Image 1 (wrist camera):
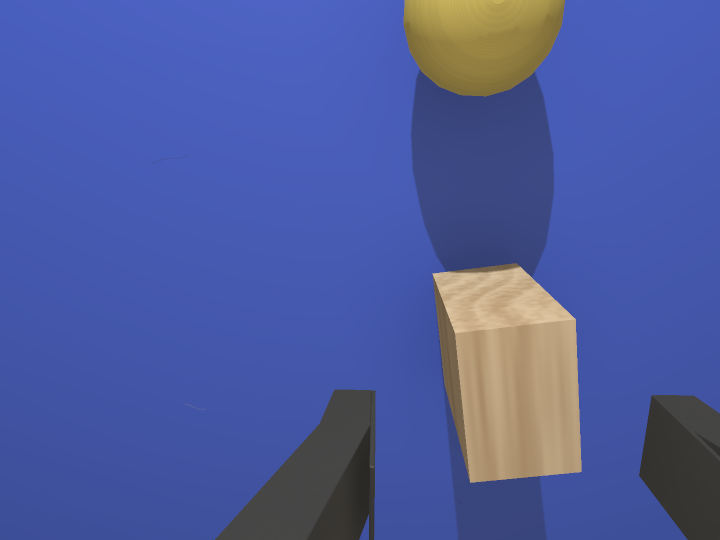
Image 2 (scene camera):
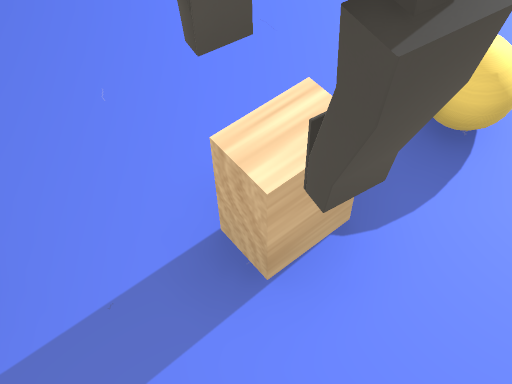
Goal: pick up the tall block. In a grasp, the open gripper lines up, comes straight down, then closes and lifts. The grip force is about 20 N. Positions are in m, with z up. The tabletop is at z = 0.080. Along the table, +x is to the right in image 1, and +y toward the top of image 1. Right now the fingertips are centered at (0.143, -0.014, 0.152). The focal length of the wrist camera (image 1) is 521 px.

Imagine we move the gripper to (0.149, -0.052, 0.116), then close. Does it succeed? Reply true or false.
false
